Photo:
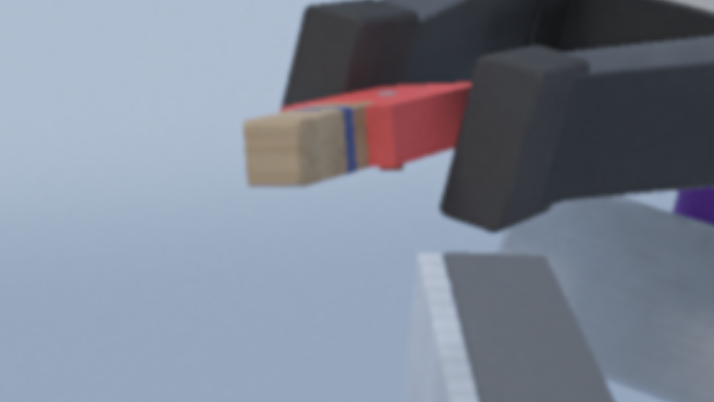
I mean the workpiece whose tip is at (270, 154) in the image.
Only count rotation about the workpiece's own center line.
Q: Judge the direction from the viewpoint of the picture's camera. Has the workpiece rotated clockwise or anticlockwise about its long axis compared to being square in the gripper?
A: anticlockwise

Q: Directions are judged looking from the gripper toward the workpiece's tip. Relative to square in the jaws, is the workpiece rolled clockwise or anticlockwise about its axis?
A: clockwise

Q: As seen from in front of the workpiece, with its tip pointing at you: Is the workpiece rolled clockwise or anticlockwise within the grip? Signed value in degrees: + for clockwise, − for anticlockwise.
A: -19

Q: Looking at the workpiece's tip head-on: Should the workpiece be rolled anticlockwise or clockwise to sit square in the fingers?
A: clockwise
